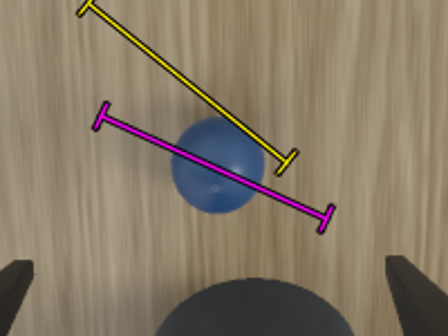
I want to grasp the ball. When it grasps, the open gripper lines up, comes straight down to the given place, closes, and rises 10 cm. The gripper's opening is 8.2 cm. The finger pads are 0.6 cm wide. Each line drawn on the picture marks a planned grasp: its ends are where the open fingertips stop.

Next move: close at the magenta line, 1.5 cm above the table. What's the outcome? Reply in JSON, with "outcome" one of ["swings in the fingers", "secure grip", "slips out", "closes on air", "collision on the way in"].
{"outcome": "secure grip"}
